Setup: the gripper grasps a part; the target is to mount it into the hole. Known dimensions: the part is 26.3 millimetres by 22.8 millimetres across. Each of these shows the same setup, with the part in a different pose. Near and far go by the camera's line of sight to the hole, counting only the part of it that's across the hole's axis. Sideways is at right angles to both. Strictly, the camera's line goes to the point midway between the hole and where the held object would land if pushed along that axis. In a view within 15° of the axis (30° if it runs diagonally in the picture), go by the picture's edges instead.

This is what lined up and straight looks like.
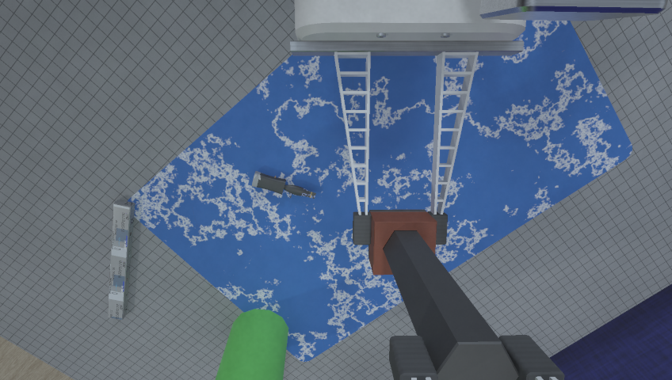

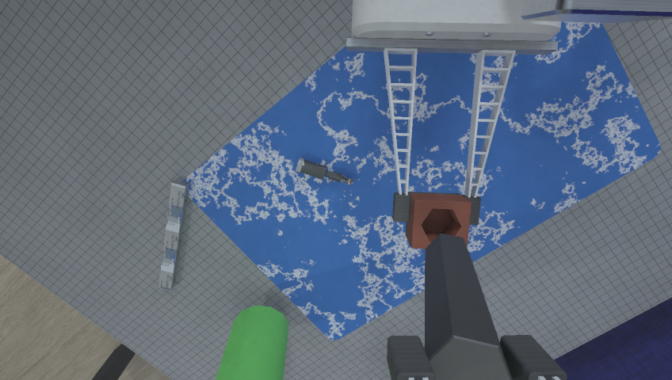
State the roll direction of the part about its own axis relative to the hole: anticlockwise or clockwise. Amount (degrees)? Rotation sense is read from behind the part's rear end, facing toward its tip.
clockwise, 5 deg

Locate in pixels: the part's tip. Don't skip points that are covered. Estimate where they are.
x=447, y=253

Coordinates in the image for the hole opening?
x=441, y=225

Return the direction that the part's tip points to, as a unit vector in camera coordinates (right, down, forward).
[0.24, -0.17, 0.96]
